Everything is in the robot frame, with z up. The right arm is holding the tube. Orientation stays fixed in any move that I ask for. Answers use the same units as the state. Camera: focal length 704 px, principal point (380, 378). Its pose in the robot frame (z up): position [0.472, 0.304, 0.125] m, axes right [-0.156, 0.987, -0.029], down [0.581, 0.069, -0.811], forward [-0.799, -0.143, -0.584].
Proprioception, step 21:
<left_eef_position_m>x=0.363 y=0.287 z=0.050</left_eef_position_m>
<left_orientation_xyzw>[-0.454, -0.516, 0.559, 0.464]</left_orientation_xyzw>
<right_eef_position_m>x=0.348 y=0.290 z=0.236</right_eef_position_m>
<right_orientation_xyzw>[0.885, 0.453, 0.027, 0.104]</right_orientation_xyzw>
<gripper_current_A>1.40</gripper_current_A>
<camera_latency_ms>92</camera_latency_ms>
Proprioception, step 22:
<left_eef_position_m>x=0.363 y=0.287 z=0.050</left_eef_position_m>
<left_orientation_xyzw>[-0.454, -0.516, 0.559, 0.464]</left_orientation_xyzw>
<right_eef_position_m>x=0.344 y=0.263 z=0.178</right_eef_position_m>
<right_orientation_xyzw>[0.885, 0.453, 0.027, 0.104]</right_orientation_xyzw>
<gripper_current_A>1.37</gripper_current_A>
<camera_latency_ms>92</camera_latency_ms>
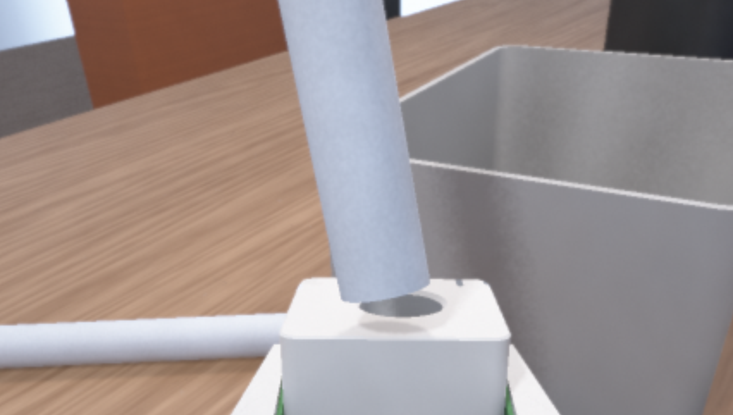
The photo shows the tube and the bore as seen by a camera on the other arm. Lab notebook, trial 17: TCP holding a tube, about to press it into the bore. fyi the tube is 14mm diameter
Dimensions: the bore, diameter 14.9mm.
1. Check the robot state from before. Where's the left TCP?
x=0.363 y=0.287 z=0.050
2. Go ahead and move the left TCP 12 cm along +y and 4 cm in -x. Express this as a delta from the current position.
x=-0.040 y=0.120 z=0.000
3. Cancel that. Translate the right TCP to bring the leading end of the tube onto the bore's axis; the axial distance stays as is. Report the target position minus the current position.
x=-0.015 y=0.001 z=-0.003
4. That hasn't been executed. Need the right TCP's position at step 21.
x=0.348 y=0.290 z=0.236
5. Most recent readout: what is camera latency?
92 ms
